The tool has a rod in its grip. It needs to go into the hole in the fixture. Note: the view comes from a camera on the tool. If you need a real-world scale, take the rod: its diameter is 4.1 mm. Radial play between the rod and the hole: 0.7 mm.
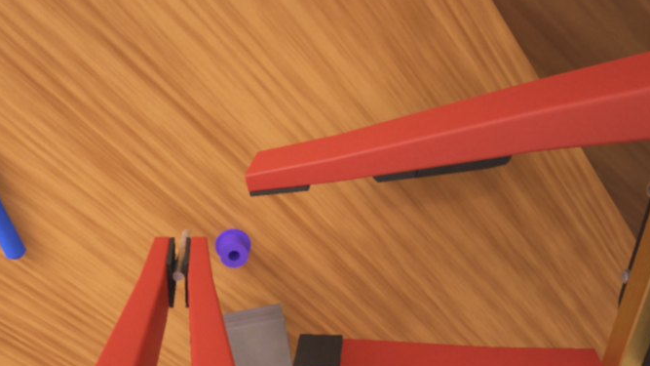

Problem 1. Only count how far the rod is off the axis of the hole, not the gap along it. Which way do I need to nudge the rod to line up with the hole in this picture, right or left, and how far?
Right, 21 mm
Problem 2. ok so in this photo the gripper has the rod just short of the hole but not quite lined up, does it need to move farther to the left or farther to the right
farther to the right
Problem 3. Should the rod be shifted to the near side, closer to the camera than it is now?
No
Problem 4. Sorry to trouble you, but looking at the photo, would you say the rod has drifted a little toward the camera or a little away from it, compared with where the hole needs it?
toward
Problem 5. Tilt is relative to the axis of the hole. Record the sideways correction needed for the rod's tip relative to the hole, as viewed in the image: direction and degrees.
Left, 3°
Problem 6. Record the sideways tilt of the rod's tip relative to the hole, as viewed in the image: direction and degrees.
Right, 3°
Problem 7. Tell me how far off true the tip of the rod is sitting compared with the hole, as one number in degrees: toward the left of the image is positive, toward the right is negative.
-3°
